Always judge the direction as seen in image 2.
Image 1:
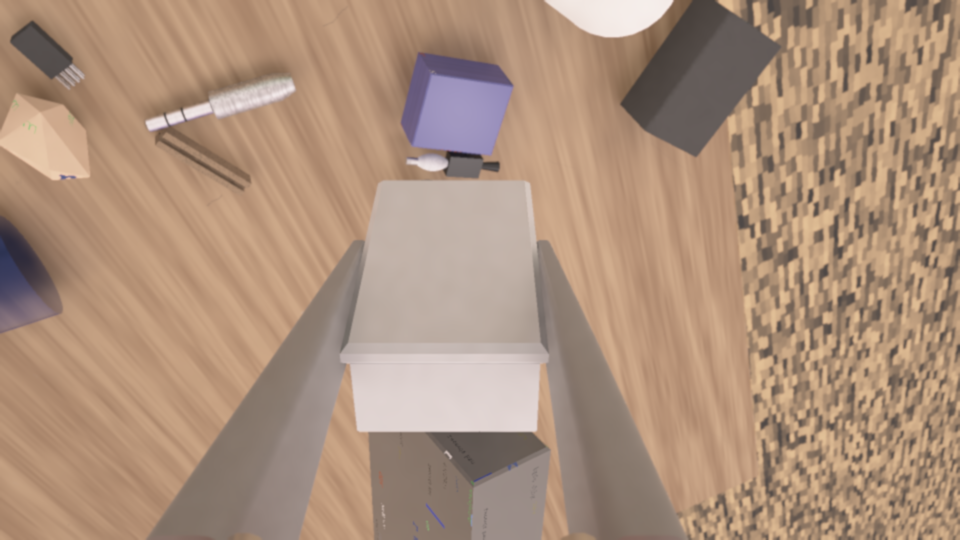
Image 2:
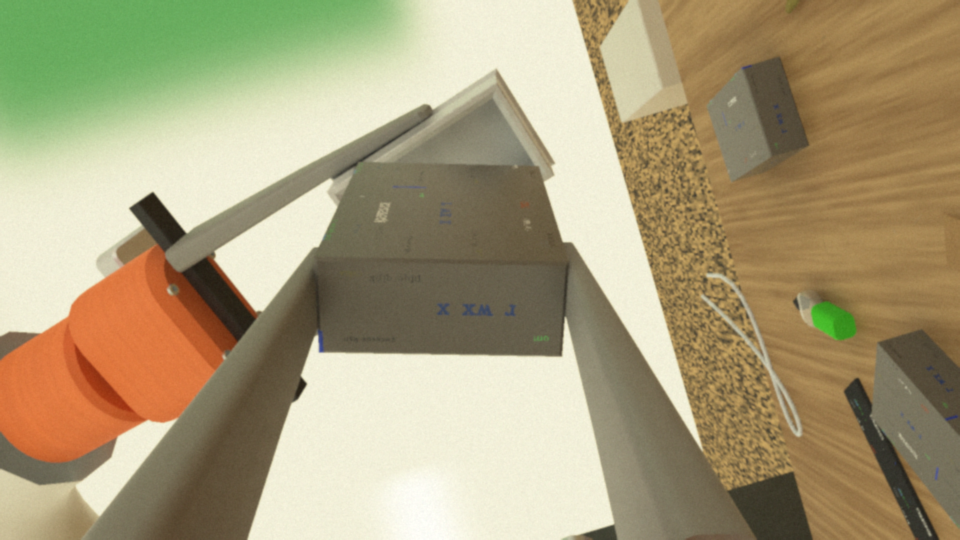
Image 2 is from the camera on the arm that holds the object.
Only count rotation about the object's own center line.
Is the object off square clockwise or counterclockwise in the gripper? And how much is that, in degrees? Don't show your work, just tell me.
Clockwise, 2°
